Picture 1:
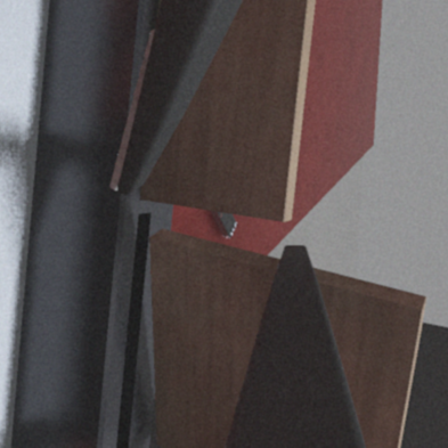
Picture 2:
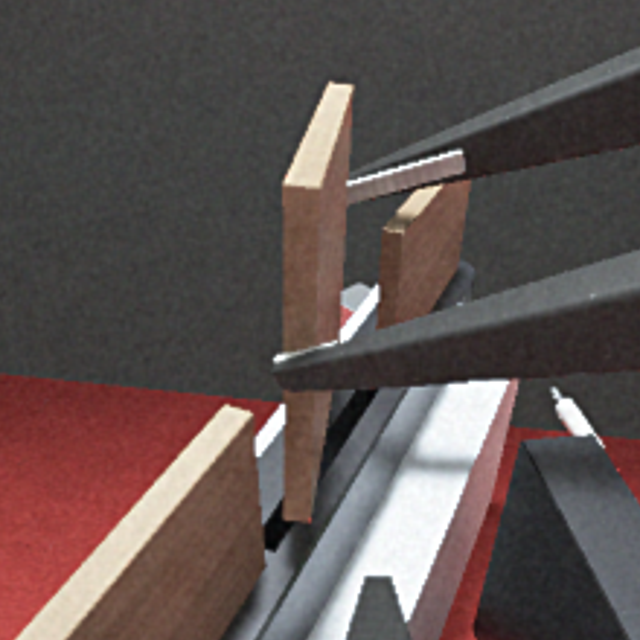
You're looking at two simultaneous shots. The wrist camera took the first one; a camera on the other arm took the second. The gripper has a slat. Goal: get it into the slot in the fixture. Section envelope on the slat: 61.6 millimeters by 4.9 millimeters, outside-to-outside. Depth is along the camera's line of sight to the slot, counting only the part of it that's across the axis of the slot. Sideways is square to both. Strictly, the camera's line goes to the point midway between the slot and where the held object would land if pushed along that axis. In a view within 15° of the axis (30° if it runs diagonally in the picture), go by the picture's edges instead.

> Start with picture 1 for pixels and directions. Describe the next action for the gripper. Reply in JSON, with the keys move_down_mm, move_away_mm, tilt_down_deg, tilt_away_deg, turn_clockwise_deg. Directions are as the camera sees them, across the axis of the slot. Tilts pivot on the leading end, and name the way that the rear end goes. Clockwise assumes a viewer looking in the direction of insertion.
{"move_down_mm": 0.3, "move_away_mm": -3.7, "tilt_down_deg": -4, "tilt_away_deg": -2, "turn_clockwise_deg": 18}
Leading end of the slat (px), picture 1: (158, 343)
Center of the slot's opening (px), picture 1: (132, 338)
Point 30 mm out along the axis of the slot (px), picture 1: (244, 367)
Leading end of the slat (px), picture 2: (315, 424)
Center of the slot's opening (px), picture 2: (328, 449)
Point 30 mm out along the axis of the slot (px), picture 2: (329, 333)
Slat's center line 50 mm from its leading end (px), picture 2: (323, 192)
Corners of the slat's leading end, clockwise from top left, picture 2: (319, 351), (339, 353), (310, 523), (283, 520)
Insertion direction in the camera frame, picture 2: [-0.06, 0.73, 0.68]
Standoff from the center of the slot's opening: 5.2 mm
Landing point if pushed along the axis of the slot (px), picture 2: (315, 442)
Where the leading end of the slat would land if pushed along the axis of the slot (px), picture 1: (141, 339)
